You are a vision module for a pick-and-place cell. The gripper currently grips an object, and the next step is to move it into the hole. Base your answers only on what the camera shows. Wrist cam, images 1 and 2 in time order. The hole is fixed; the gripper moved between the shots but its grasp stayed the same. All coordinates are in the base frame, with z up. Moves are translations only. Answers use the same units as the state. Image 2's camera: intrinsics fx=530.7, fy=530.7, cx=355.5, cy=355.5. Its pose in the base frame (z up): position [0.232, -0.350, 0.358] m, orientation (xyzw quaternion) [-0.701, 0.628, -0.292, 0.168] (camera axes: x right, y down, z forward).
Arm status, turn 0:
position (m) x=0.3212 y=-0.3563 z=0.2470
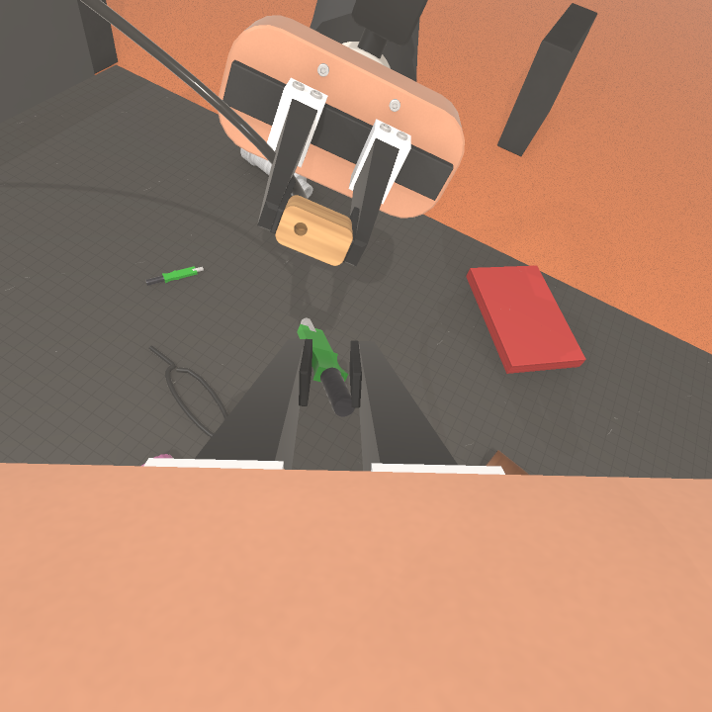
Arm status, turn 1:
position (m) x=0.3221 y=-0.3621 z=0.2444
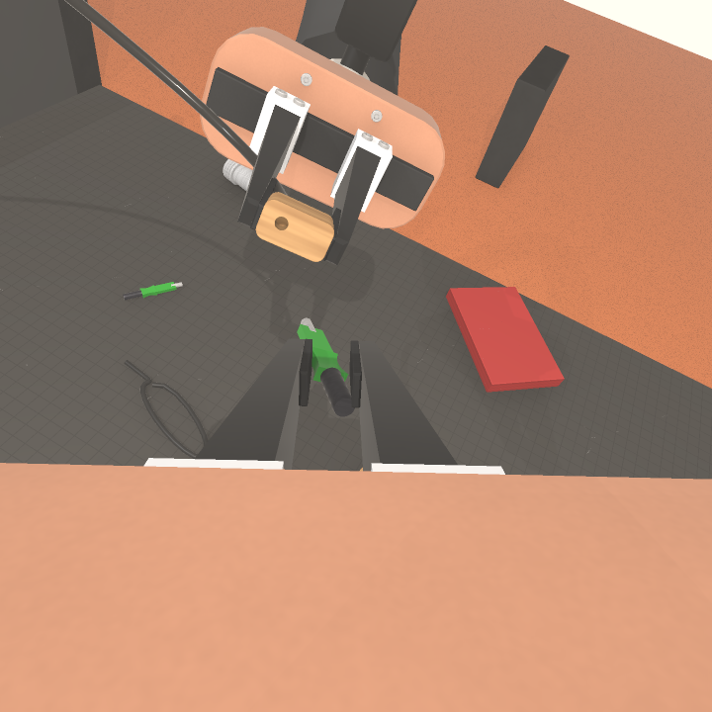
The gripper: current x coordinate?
0.3221
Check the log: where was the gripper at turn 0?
x=0.3212 y=-0.3563 z=0.2470
